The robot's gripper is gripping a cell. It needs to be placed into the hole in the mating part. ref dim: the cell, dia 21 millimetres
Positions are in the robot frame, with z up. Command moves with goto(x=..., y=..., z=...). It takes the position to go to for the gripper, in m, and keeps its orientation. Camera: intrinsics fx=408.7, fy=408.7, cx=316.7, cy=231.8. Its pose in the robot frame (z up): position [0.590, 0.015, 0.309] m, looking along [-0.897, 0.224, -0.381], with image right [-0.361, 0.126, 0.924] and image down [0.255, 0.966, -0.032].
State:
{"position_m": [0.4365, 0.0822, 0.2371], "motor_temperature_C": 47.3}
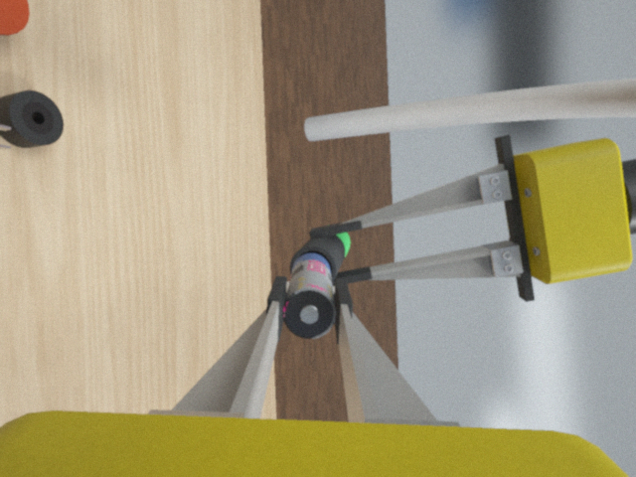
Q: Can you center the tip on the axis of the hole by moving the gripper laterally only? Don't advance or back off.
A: goto(x=0.4365, y=0.0823, z=0.2370)
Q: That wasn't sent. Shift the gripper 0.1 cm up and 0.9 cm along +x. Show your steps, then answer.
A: Now at [0.4365, 0.0822, 0.2371]
Move by [0.0090, 0.0000, 0.0010]
x: 0.4365 + 0.0090 = 0.4455
y: 0.0822 + 0.0000 = 0.0822
z: 0.2371 + 0.0010 = 0.2381
Final answer: goto(x=0.4455, y=0.0822, z=0.2381)
